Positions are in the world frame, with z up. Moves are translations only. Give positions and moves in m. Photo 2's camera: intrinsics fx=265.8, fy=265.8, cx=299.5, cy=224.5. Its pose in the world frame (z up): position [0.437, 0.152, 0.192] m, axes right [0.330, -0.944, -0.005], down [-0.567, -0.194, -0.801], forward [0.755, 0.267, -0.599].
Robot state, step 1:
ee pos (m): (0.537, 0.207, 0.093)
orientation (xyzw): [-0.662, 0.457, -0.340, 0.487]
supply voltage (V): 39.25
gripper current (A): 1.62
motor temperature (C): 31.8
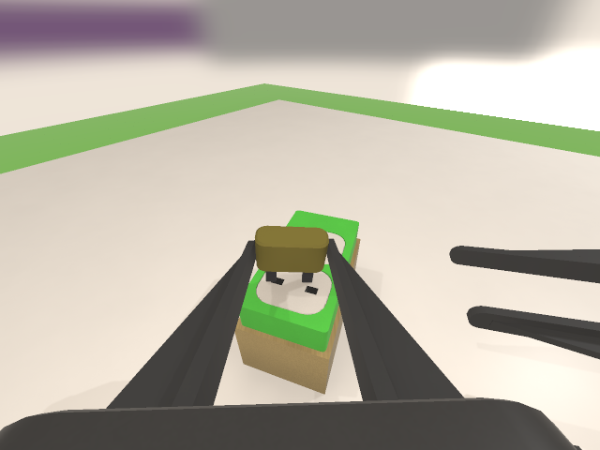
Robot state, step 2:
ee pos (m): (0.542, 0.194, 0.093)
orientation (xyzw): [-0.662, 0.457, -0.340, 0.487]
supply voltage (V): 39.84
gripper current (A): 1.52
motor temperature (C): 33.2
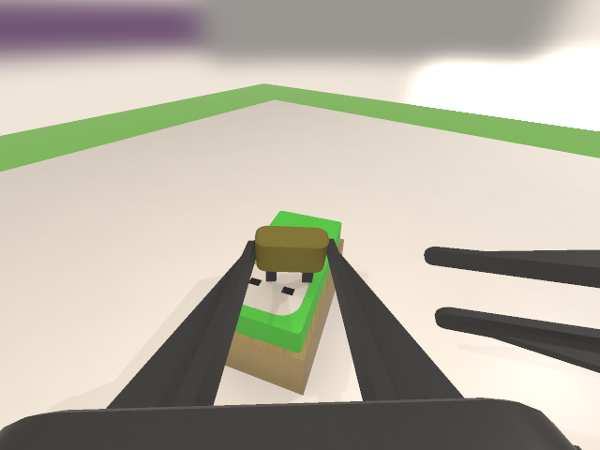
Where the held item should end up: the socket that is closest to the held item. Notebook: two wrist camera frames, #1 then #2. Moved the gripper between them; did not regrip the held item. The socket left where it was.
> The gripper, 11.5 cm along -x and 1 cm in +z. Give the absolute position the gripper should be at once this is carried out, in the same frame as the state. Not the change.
(0.427, 0.194, 0.103)

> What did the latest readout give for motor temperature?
33.2 C
